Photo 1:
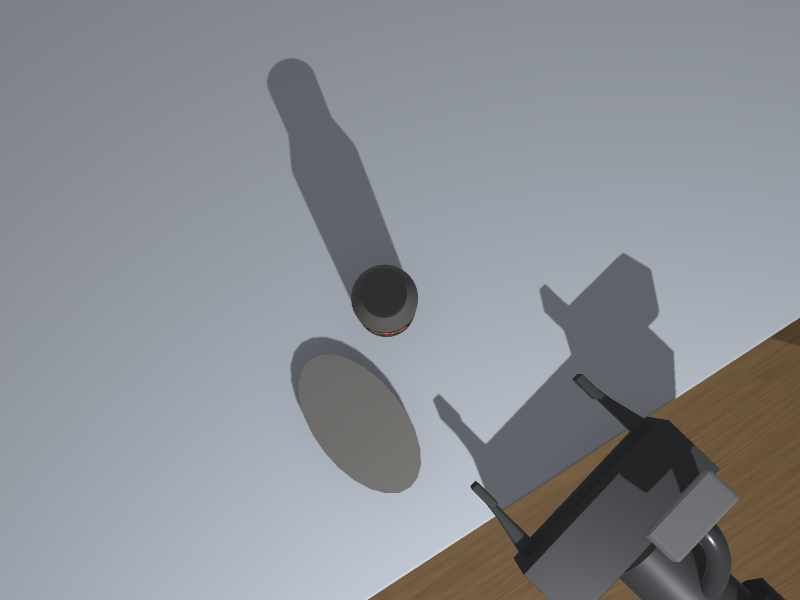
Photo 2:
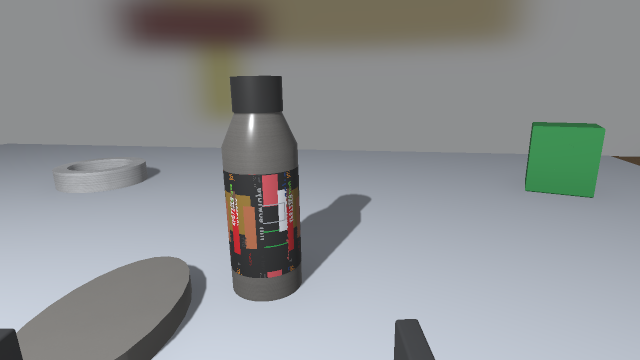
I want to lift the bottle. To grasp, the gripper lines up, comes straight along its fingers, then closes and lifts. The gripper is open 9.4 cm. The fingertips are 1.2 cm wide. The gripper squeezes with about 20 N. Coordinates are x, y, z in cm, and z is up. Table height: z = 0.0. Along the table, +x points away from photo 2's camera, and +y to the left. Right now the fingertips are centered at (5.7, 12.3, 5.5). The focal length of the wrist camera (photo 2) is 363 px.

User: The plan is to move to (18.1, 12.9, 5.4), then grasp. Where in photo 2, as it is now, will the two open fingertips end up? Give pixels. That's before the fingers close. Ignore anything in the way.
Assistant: (181, 203) and (342, 199)

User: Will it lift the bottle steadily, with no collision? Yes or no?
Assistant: Yes

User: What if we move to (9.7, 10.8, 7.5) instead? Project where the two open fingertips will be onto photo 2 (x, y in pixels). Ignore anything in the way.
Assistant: (144, 219) and (415, 213)

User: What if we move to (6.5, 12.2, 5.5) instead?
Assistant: (50, 331) and (391, 323)

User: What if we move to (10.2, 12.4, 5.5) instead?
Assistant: (113, 267) and (366, 261)

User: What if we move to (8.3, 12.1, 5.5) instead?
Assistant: (91, 295) and (382, 288)

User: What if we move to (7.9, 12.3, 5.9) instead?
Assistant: (76, 289) and (380, 283)

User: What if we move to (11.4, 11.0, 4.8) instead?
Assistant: (166, 266) and (395, 261)

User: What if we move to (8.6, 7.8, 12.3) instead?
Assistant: (207, 71) and (538, 65)
